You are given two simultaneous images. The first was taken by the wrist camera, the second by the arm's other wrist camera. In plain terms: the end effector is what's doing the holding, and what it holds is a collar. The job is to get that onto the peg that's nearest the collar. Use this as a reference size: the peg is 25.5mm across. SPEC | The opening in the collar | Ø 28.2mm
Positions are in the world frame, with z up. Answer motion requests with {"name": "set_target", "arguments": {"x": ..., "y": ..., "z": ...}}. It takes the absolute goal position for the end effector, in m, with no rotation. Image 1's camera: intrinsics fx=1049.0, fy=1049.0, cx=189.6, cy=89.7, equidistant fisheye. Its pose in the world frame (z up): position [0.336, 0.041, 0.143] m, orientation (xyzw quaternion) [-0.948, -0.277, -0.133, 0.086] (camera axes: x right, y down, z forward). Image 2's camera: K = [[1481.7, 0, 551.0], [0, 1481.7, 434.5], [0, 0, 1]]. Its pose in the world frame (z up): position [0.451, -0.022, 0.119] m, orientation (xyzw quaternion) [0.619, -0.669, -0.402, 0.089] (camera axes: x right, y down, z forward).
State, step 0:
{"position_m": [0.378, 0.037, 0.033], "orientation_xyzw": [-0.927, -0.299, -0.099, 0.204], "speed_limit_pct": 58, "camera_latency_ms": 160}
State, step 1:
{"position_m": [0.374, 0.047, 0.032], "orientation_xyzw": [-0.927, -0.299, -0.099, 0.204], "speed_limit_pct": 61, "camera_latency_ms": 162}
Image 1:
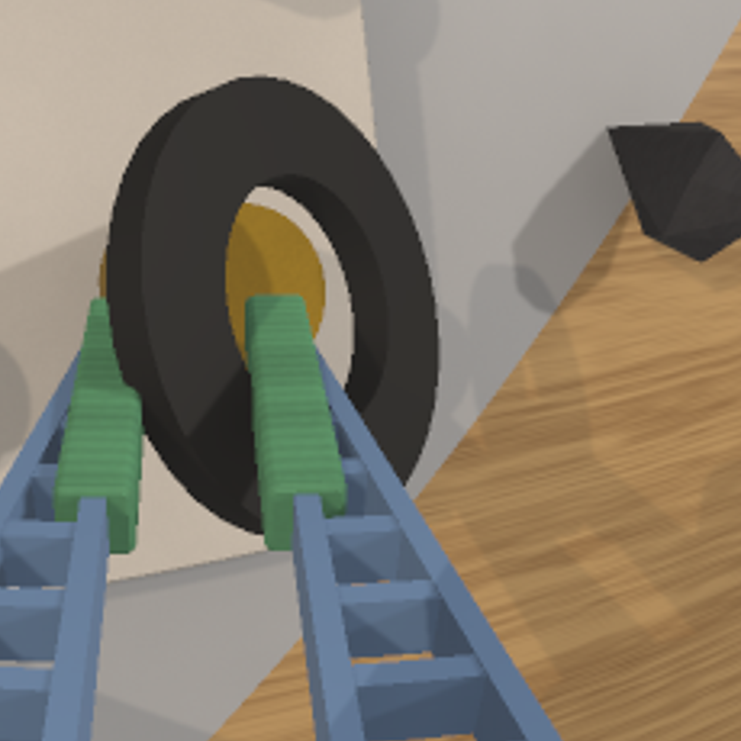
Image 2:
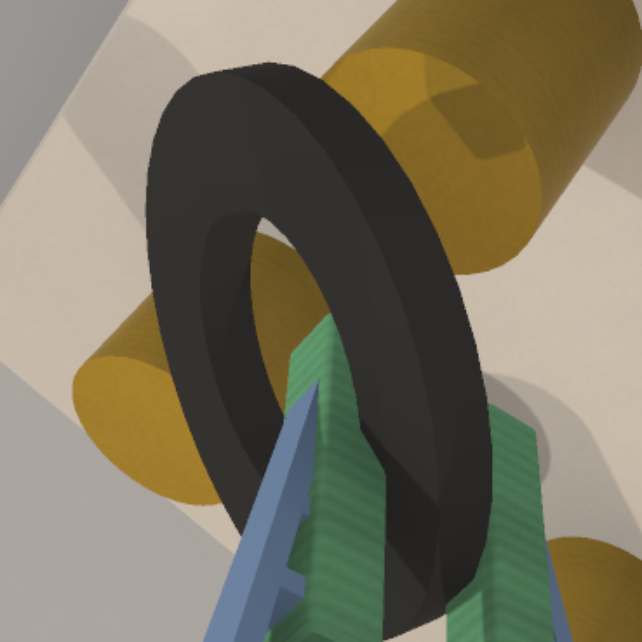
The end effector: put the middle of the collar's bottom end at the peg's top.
{"name": "set_target", "arguments": {"x": 0.378, "y": 0.048, "z": 0.008}}
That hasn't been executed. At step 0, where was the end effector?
[0.378, 0.037, 0.033]
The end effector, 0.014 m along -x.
{"name": "set_target", "arguments": {"x": 0.360, "y": 0.047, "z": 0.032}}
